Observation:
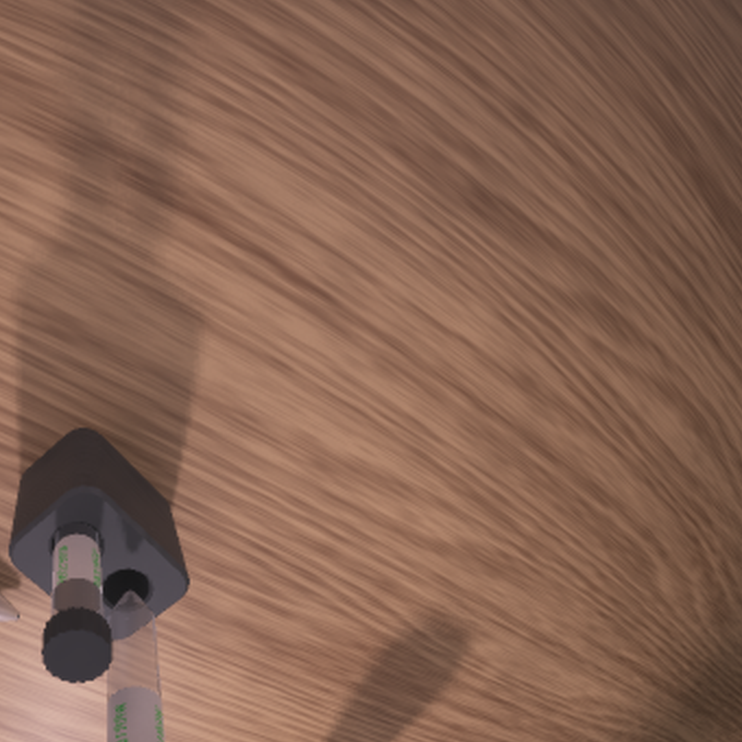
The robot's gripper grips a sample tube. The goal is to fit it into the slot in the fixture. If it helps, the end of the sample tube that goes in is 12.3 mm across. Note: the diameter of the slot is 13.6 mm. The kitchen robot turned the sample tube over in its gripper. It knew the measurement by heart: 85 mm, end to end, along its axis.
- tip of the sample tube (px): [130, 595]
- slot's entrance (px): [126, 590]
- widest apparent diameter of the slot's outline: 47 px
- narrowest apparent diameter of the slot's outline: 38 px
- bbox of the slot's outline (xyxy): [103, 570, 150, 609]
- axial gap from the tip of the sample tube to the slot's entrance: 0.7 cm
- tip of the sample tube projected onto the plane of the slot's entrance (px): [128, 580]
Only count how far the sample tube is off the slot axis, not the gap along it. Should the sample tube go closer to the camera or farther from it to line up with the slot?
Farther
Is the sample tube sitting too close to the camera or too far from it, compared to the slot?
Too close
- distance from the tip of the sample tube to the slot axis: 0.3 cm
